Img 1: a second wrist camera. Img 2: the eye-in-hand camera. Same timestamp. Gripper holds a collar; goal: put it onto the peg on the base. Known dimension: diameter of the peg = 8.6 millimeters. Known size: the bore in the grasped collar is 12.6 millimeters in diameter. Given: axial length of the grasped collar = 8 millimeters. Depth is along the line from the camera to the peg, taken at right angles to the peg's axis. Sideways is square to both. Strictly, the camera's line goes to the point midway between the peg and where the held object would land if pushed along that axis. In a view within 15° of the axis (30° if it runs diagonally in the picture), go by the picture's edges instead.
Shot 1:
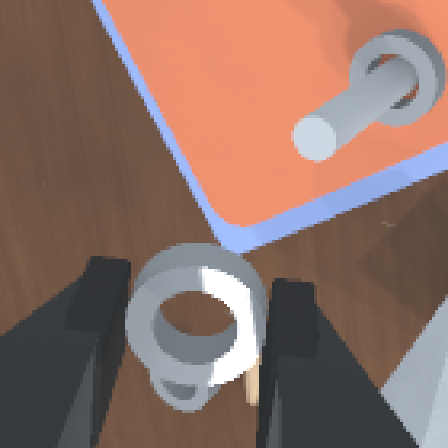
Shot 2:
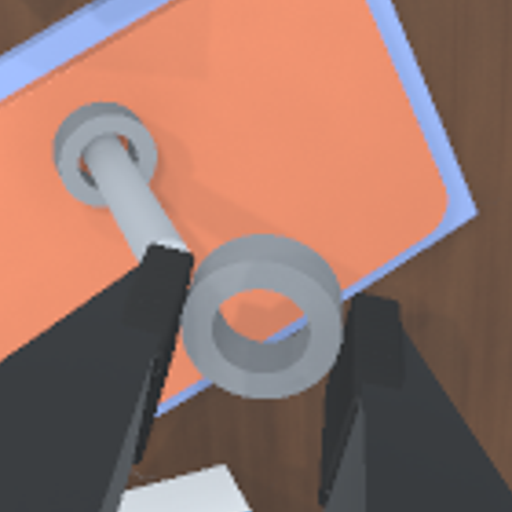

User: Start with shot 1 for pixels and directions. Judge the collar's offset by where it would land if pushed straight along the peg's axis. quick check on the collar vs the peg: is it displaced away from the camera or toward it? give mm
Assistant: away from the camera, 11.3 mm
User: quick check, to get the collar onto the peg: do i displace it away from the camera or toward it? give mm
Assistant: toward the camera, 11.3 mm
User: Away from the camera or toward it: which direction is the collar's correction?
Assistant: Toward the camera.
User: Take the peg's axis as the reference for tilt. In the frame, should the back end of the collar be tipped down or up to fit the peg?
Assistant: up
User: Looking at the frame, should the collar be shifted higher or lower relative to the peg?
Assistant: Higher
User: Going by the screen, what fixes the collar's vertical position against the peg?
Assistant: Bring it higher
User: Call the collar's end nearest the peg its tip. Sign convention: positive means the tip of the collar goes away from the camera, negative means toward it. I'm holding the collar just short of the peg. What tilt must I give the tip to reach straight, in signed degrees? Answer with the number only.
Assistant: -19
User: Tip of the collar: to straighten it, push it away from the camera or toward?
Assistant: Toward
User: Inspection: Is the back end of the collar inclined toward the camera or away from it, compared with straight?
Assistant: The back end is inclined 19° toward the camera.
